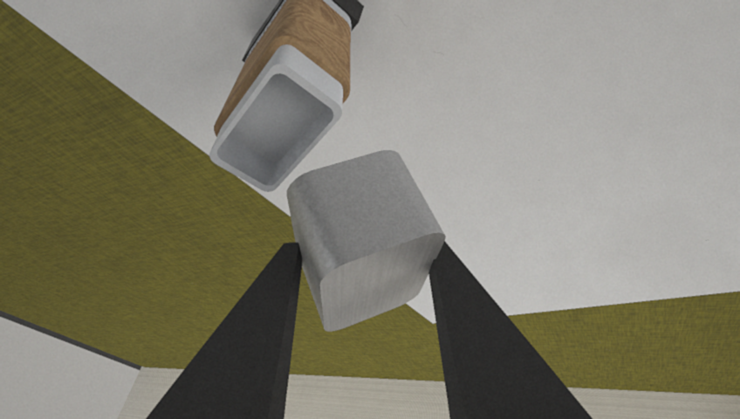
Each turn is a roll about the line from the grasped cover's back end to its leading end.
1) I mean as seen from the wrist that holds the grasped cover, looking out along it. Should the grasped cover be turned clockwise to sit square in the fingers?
no

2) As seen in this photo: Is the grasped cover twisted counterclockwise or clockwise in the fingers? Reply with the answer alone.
clockwise

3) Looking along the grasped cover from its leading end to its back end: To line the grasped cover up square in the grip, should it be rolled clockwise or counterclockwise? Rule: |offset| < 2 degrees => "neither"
clockwise
